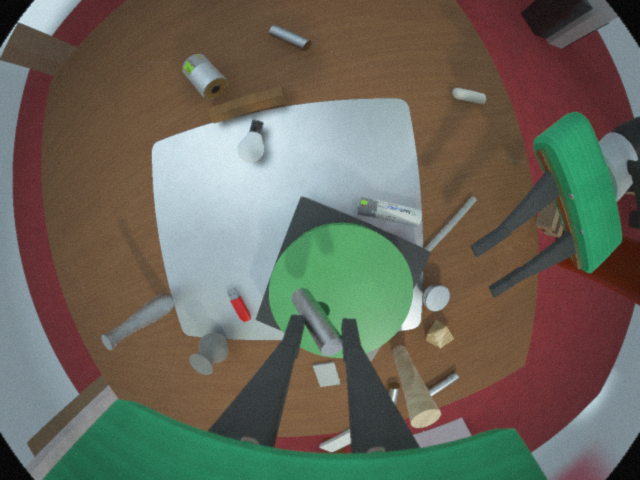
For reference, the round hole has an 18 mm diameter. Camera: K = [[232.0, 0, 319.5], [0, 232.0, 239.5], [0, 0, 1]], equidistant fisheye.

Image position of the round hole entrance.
(319, 310)

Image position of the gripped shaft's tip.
(301, 296)

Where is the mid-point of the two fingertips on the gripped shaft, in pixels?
(323, 322)

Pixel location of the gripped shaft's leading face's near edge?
(303, 287)

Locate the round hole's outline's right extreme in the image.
(329, 312)

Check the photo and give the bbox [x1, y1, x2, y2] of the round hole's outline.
[308, 301, 329, 320]

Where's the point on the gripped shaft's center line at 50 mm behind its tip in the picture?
(330, 343)

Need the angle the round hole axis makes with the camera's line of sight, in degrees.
27.1°

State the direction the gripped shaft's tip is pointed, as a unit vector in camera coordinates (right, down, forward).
[-0.41, -0.38, 0.83]

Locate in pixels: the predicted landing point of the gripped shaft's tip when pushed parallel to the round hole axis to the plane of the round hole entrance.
(303, 287)

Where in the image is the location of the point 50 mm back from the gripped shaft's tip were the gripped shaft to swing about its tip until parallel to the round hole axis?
(289, 331)

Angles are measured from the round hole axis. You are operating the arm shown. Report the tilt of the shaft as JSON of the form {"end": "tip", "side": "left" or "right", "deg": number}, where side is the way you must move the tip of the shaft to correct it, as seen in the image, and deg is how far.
{"end": "tip", "side": "right", "deg": 29.4}

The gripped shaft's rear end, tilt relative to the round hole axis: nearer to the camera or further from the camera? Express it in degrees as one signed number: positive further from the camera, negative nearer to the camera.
+9.7

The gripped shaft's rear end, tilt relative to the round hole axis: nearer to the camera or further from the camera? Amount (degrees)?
Further, 9.7°

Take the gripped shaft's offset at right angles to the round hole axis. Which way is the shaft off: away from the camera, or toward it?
toward
